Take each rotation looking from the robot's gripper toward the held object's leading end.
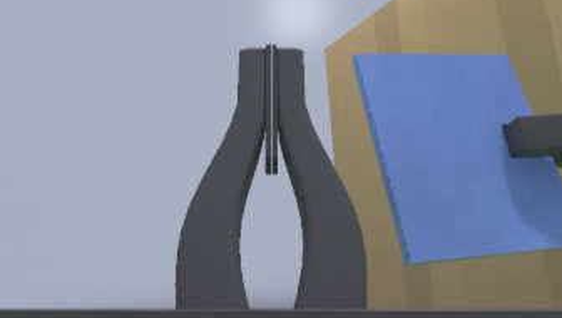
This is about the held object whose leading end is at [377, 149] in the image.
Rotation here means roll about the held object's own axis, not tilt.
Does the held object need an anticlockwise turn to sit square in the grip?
yes
